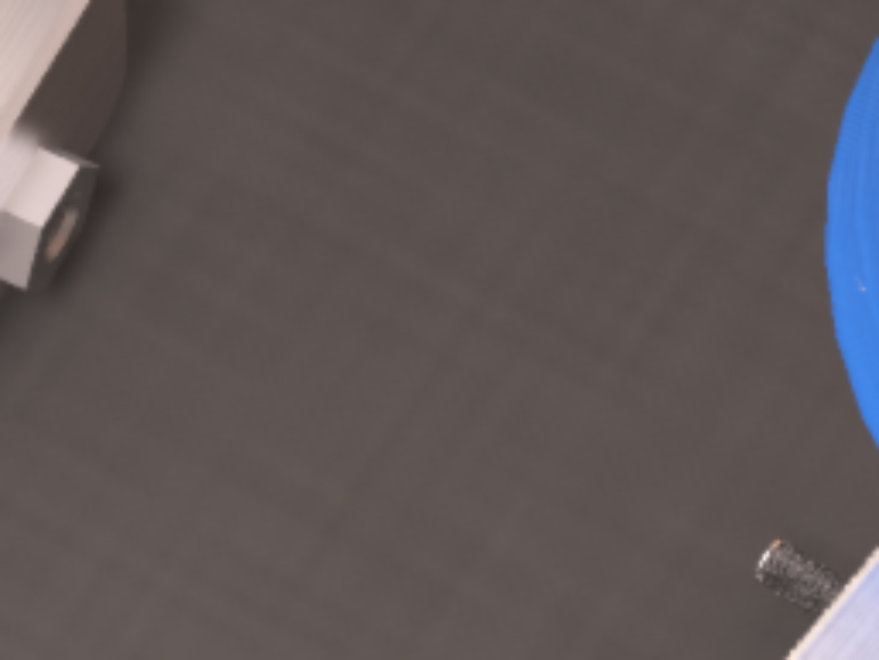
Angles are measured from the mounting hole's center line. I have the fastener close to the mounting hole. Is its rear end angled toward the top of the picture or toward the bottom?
Bottom
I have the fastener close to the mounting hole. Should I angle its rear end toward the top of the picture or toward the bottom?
Top
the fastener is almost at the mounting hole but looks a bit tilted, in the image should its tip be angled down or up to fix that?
its tip should be angled down.
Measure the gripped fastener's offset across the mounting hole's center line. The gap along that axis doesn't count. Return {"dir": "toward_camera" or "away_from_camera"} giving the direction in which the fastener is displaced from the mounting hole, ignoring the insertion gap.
{"dir": "away_from_camera"}
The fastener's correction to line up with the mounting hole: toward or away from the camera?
Toward
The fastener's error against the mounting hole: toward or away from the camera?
Away
